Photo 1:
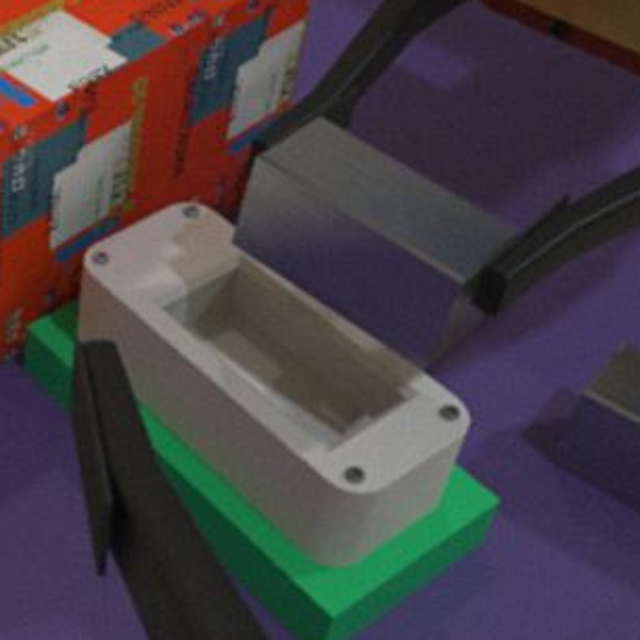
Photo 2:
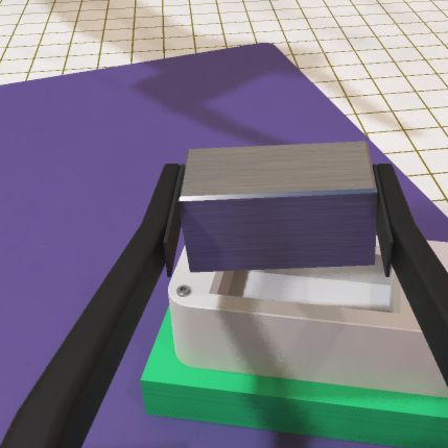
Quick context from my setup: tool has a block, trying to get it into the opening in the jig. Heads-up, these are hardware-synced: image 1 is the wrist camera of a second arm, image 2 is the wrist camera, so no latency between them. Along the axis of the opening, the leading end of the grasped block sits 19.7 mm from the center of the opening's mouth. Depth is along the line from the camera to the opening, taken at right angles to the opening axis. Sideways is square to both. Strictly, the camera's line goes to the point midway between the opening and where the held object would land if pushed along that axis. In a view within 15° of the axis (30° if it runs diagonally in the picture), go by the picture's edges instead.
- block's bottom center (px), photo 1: (352, 284)
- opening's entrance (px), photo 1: (280, 345)
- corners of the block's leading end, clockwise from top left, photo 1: (235, 246), (290, 207), (474, 323), (420, 369)
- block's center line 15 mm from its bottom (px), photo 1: (370, 235)
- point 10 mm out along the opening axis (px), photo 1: (287, 316)
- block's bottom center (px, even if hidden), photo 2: (282, 242)
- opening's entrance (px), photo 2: (308, 269)
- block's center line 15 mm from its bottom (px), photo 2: (279, 203)
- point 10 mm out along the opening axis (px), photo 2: (308, 245)
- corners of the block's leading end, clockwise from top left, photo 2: (200, 221), (363, 215), (371, 265), (193, 272)
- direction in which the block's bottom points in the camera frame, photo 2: [0.05, 0.83, 0.56]
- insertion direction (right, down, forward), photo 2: [0.00, 0.86, 0.52]
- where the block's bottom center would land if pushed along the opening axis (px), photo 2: (281, 291)
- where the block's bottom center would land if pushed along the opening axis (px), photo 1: (335, 344)
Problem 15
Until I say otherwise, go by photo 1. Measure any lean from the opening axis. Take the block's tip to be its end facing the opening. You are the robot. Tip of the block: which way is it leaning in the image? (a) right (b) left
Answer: b
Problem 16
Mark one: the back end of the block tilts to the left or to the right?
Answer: right
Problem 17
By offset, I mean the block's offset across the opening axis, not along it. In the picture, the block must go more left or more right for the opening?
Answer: More left
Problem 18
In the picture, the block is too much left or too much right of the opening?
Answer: Too much right
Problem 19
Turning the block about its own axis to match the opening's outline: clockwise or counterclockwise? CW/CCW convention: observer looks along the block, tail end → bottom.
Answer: clockwise
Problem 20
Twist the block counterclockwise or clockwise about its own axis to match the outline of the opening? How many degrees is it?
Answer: 8° clockwise
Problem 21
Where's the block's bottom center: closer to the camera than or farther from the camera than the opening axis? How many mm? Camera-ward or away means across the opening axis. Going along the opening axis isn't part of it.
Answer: 5.0 mm farther
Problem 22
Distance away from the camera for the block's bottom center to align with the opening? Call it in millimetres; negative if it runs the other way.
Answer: -5.0
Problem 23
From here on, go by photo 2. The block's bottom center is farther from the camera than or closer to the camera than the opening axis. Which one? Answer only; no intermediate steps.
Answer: closer
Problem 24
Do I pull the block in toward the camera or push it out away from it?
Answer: Push it out away from the camera, 10.0 mm.
